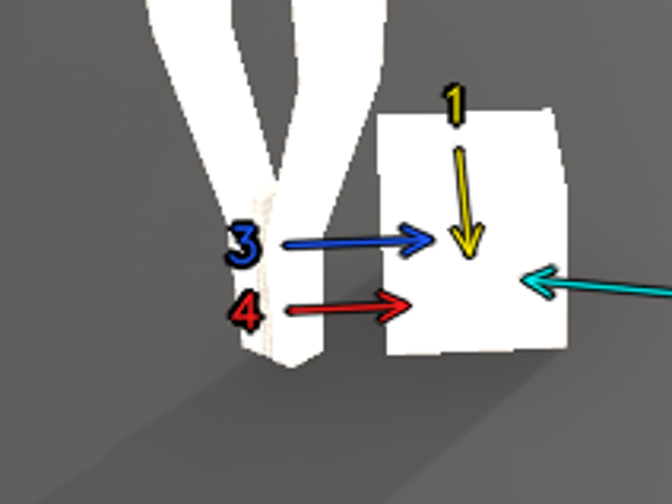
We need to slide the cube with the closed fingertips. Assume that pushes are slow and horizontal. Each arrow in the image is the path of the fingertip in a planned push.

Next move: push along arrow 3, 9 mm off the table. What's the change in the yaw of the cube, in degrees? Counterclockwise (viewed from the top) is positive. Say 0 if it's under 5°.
-31
